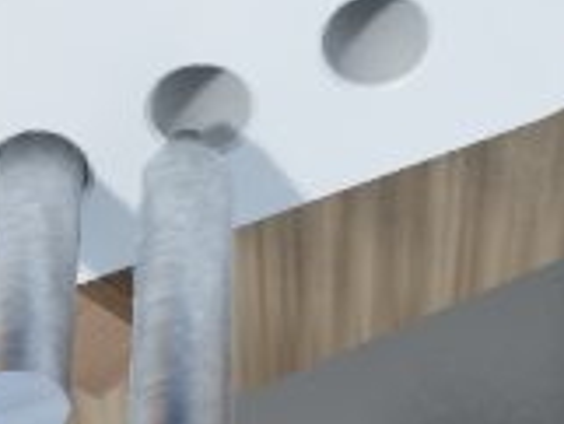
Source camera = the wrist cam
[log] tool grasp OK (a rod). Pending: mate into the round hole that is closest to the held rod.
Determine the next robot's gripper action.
Tilt the rod's tail end 4 deg toward the viewer, pivoting on its tip. Shift the rod 1.1 mm to the right and 1.5 mm toward the viewer. Then guide it straight in.
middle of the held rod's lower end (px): (188, 144)
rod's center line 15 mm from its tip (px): (184, 280)
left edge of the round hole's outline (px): (149, 113)
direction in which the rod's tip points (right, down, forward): [0.02, -0.81, 0.59]
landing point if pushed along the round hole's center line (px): (187, 127)
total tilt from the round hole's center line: 4 deg
